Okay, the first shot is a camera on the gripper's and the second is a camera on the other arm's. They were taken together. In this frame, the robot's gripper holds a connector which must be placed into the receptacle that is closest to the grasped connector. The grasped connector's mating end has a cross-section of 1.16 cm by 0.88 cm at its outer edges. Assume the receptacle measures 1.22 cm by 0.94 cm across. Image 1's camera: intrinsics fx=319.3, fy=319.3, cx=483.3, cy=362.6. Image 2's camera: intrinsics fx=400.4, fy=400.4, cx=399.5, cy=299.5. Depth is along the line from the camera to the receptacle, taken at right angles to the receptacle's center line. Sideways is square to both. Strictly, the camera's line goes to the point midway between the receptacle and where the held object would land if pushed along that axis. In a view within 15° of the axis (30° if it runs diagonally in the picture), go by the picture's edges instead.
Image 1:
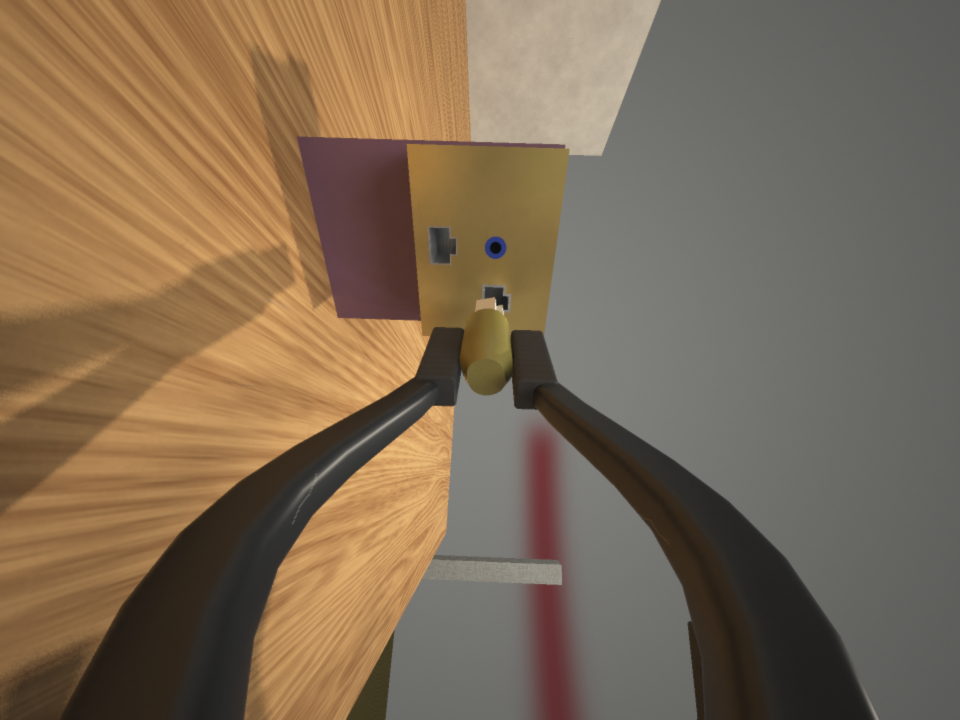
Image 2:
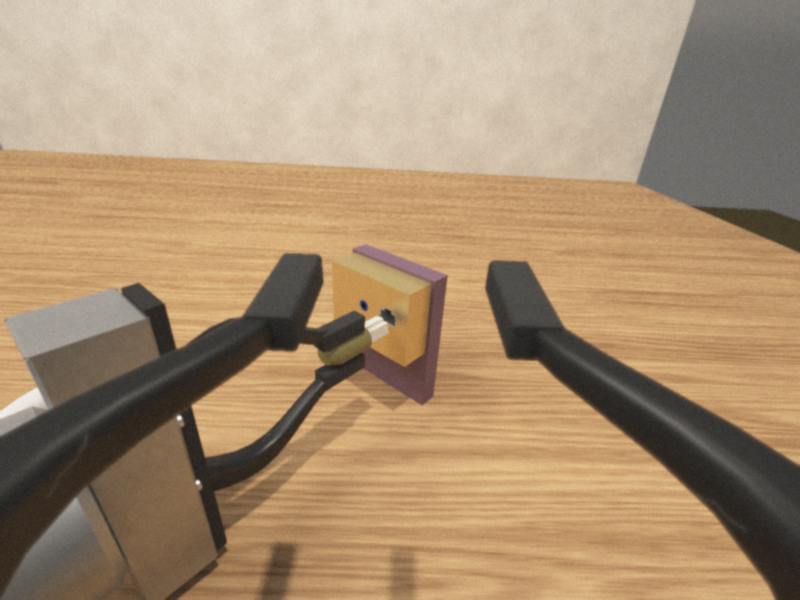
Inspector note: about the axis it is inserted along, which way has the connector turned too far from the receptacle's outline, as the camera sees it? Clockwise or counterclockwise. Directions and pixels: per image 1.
counterclockwise
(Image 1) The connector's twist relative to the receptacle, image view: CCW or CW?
CCW
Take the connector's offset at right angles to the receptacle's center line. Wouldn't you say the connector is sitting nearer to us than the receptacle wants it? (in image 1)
No
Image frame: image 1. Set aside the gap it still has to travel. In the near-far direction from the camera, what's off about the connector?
It's too far from the camera.
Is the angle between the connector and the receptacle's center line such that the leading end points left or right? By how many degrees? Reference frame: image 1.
0°
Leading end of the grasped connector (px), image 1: [488, 313]
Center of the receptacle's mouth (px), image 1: [493, 302]
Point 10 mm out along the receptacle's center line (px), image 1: [493, 312]
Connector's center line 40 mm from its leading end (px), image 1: [486, 373]
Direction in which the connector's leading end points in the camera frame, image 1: [0.03, -0.52, 0.86]
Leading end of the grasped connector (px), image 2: [380, 325]
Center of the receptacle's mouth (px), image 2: [387, 317]
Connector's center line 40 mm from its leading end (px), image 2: [327, 354]
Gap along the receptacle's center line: 7.4 mm
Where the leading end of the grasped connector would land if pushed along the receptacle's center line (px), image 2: [389, 321]
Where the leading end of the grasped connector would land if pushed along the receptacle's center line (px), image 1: [488, 306]
